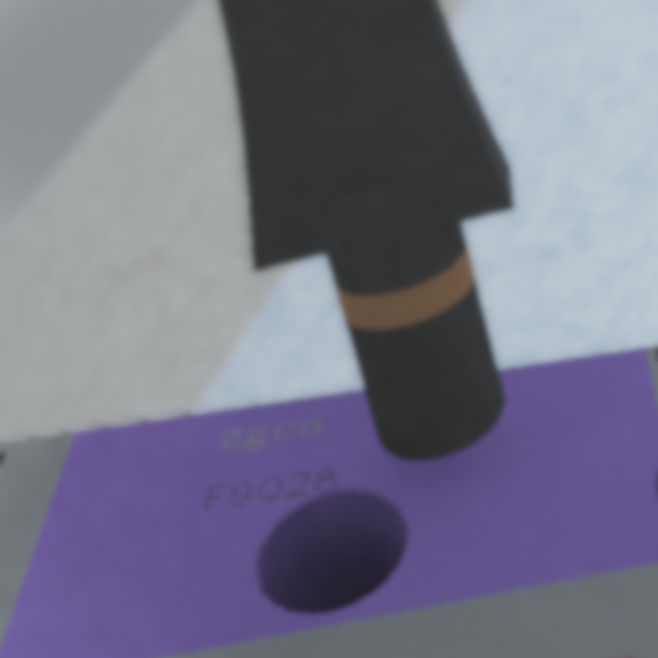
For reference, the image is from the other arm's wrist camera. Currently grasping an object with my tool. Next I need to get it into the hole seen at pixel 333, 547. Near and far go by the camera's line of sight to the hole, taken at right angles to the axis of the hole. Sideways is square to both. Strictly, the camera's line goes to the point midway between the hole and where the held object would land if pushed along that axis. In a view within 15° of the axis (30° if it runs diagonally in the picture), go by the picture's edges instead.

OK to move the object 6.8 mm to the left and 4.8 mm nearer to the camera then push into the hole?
Not yet. Swing the object's tail end 6 degrees to the right and 11 degrees nearer to the camera, pivoting on its tip. Then make that move, and push it straight in.

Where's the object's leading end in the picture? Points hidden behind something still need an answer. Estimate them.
x=443, y=420

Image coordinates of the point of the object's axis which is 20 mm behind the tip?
x=362, y=112

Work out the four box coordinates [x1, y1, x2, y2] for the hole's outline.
[256, 490, 406, 612]

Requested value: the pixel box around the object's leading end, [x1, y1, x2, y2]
[379, 381, 506, 463]

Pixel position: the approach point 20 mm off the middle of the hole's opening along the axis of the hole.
x=281, y=255

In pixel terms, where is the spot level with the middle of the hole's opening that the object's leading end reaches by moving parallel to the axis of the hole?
x=447, y=449
